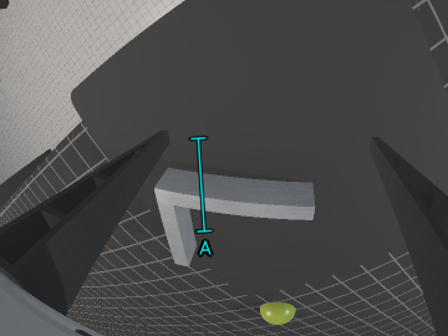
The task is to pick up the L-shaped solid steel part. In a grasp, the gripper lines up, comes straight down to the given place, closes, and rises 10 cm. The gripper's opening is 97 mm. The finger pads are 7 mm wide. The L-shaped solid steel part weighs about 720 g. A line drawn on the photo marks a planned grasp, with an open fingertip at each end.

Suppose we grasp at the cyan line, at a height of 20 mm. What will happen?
It's held firmly, and lifts cleanly.
